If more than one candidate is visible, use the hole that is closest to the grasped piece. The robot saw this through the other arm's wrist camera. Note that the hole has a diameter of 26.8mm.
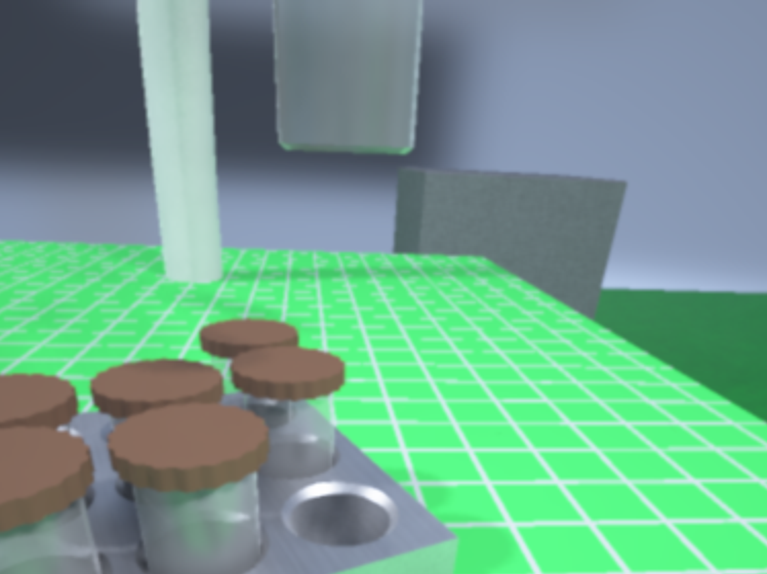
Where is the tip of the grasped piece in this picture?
(346, 150)

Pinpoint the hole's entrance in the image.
(340, 512)

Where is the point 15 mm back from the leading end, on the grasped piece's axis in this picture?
(347, 55)

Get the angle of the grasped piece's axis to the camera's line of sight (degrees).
89

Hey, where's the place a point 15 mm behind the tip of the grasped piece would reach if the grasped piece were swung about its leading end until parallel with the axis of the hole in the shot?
(348, 55)

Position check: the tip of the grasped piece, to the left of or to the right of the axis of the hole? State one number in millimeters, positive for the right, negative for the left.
-0.7

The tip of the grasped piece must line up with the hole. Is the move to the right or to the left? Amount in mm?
0.7 mm right

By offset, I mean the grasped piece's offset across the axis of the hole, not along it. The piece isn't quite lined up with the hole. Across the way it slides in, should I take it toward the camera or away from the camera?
toward

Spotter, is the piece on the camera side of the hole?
No
